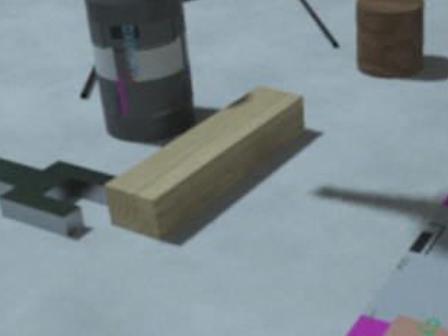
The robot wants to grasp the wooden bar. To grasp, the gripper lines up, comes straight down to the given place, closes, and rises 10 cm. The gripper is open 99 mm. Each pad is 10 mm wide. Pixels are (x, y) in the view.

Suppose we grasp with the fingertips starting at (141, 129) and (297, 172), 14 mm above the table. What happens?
It's held firmly, and lifts cleanly.
